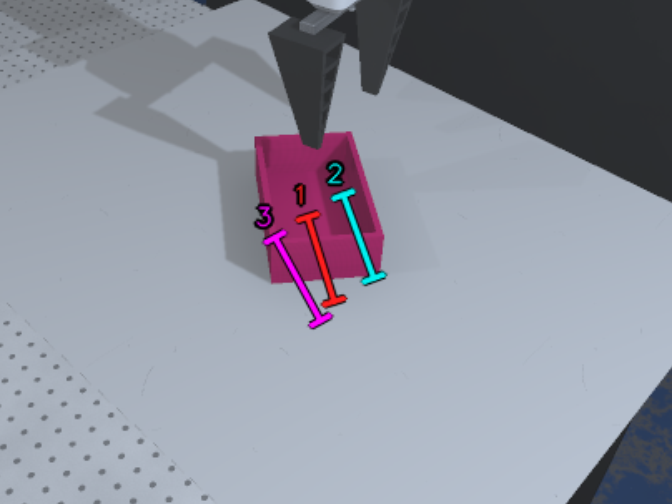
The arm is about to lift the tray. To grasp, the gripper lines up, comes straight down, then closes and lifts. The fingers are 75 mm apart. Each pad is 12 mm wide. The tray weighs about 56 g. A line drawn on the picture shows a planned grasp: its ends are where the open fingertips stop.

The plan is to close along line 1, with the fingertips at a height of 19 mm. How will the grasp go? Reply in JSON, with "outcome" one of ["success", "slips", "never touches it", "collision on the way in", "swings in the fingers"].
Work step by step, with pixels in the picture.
Open fingertips: [307, 217] and [334, 301]
Way in: clear.
The fingers overlap it by 14 mm from their tips.
Width at the pads: 4 mm
Once gripped, the pads press on it head-on.
Weight: about 56 g
Center of mass: [314, 207], 54 mm horizontally from the middle of where it's gripped
The pads can hold that.
Answer: {"outcome": "success"}
